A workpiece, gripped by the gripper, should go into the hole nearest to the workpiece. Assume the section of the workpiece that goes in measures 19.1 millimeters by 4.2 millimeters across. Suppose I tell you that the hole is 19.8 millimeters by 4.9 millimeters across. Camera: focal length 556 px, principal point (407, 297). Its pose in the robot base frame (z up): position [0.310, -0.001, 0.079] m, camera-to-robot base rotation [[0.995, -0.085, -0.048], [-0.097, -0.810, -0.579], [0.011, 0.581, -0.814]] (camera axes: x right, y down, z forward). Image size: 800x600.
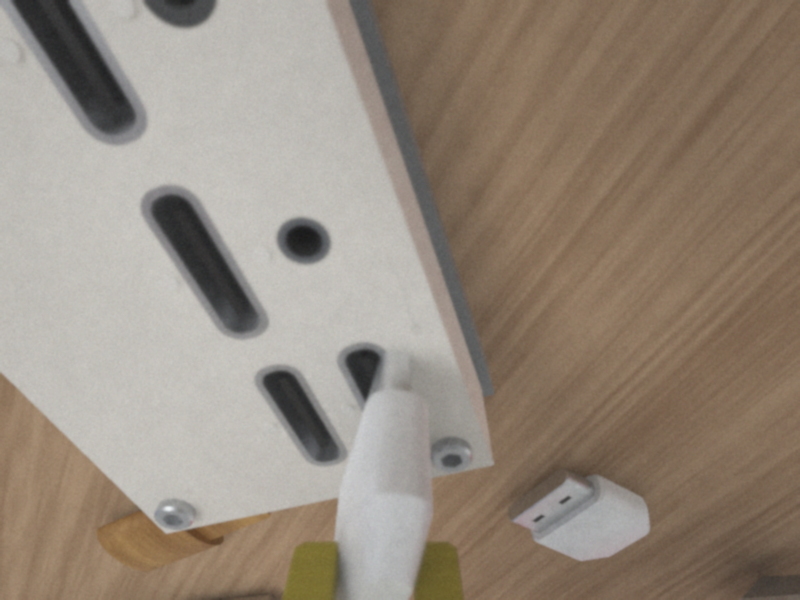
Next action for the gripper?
Roll the workpiece 32° counterclockwise, as seen from its back end. Then push it straight in.
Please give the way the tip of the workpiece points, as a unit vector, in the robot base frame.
[0.00, 0.00, -1.00]
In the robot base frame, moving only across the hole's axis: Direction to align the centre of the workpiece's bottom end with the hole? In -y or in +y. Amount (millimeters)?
0 mm
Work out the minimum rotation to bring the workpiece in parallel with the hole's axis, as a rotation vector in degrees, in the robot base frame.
[0, 0, 0]
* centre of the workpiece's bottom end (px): (382, 400)
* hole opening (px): (382, 400)
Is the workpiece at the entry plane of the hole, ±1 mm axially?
yes
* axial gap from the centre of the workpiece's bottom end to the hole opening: 0 mm
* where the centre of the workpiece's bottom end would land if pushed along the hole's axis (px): (382, 399)
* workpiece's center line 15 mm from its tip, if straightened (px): (378, 492)
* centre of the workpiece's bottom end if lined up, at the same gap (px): (382, 401)
